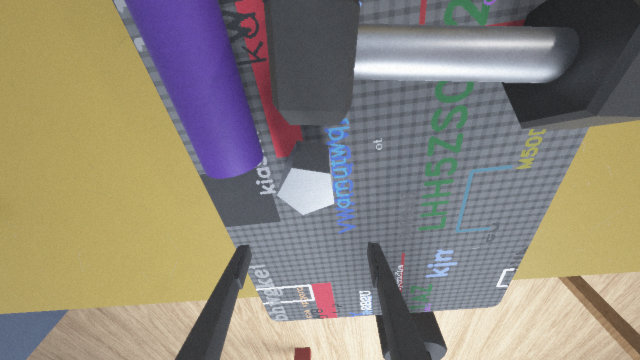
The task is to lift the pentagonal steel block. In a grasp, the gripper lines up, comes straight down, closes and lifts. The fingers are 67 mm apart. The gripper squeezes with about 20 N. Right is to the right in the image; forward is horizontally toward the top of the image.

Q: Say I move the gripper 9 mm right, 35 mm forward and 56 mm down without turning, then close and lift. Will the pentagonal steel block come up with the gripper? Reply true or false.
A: false
